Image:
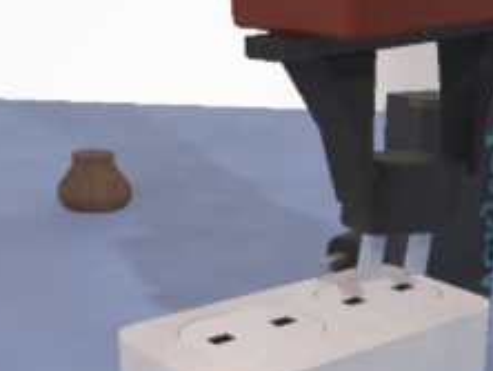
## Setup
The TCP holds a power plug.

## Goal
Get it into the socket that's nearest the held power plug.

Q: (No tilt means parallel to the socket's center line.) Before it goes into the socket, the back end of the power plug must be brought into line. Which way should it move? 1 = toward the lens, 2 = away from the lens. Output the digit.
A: 1
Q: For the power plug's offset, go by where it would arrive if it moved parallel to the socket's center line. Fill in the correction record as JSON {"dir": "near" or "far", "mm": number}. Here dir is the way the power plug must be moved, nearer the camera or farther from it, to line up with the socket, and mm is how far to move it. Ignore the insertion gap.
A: {"dir": "far", "mm": 3.5}
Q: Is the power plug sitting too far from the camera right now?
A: No
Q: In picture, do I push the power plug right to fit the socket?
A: No
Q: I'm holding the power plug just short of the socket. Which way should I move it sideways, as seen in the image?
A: Left.
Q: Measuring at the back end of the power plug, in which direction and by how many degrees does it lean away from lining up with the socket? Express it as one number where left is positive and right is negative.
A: -6.7°
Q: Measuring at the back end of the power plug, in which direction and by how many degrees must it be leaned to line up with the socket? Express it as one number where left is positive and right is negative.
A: +6.7°
